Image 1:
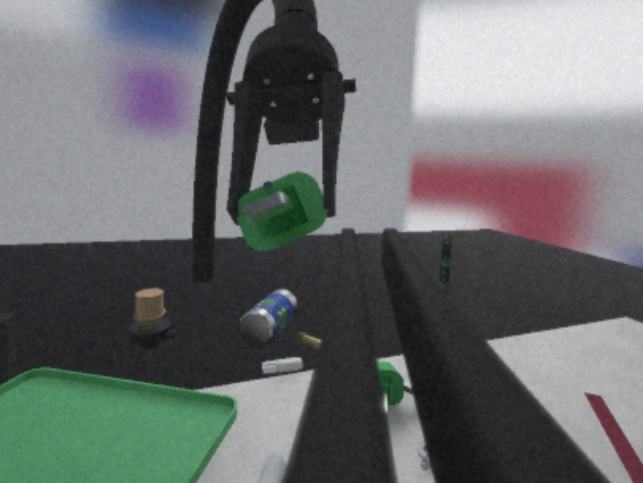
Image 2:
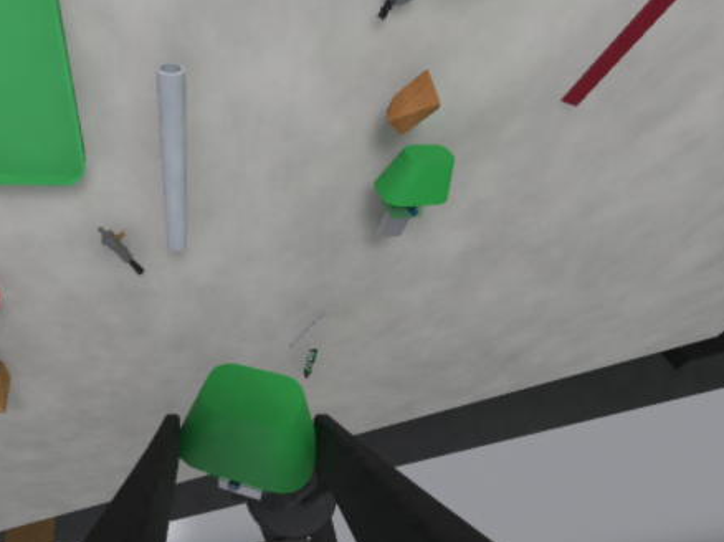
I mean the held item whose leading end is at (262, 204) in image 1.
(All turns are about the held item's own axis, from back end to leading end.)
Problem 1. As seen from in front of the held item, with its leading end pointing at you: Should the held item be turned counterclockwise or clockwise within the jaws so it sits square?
Clockwise

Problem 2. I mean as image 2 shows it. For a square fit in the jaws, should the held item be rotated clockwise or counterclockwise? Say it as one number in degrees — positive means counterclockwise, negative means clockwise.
19
